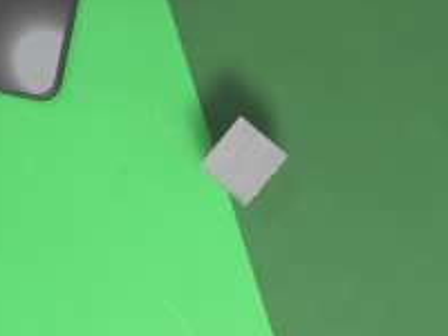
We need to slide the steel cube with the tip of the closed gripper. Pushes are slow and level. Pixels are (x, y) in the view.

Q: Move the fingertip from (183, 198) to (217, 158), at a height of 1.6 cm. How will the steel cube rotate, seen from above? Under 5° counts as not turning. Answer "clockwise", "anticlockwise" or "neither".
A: clockwise
